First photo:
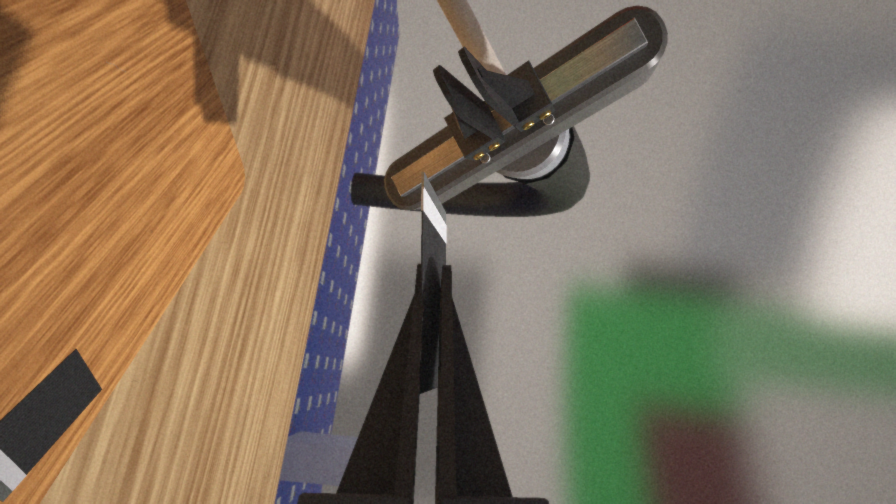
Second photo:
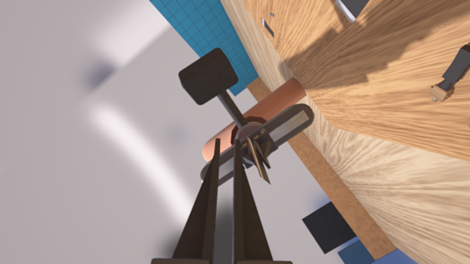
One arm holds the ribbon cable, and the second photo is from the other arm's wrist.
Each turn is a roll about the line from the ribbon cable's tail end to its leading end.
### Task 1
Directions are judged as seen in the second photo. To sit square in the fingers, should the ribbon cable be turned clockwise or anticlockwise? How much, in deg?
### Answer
Anticlockwise, 13°
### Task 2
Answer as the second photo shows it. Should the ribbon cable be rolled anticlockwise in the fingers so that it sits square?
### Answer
Yes
